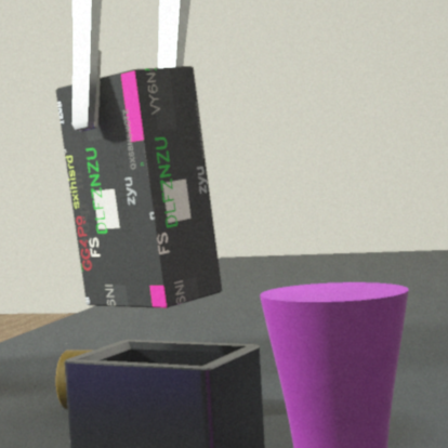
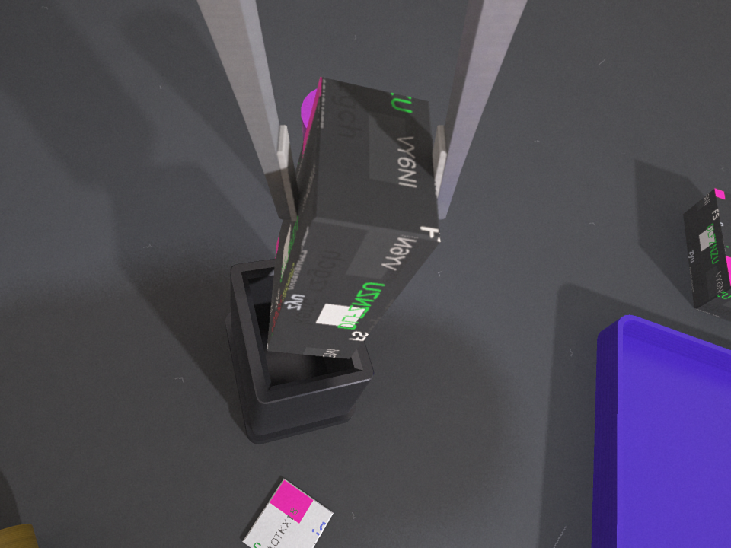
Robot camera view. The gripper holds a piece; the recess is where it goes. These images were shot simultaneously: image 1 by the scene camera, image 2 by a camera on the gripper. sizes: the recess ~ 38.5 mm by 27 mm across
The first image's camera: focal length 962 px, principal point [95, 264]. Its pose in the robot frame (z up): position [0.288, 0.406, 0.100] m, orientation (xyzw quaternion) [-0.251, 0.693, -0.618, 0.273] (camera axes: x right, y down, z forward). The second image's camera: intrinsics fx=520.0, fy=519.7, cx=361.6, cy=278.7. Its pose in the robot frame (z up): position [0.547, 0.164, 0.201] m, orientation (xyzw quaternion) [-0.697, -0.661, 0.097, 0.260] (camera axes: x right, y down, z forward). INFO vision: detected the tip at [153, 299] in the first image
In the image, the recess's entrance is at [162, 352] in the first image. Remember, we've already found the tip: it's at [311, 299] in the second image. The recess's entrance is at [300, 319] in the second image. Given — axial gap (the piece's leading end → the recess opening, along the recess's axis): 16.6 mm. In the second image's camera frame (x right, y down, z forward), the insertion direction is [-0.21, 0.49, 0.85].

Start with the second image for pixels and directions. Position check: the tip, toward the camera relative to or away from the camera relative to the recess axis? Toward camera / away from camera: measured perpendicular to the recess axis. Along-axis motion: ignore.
Toward
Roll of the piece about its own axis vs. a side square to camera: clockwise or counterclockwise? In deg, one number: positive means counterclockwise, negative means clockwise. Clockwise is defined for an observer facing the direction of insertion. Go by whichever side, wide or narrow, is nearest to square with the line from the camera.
19
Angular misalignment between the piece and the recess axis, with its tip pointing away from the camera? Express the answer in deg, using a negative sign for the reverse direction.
1
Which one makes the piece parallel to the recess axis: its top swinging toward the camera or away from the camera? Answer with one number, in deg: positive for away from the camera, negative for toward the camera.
1
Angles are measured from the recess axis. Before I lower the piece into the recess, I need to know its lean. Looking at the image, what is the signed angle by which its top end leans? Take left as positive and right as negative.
-4°
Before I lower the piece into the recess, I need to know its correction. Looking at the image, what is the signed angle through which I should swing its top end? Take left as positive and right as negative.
4°
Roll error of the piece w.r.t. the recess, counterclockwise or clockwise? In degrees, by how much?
Clockwise, 17°
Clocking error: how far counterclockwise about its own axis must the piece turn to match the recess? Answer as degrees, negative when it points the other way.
17
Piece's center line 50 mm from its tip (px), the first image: [130, 134]
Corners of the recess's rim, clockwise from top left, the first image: [85, 358], [130, 342], [238, 347], [199, 364]
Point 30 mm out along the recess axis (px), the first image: [156, 254]
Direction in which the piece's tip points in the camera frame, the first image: [0.14, 0.98, 0.10]
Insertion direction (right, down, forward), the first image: [0.07, 0.99, 0.09]
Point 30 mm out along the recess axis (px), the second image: [312, 274]
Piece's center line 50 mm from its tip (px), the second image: [354, 204]
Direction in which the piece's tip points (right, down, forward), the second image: [-0.27, 0.45, 0.85]
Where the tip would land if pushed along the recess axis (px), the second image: [304, 323]
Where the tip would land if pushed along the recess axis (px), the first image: [156, 353]
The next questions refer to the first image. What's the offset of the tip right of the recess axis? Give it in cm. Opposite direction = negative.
-0.17
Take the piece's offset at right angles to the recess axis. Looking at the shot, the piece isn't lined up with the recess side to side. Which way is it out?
Left
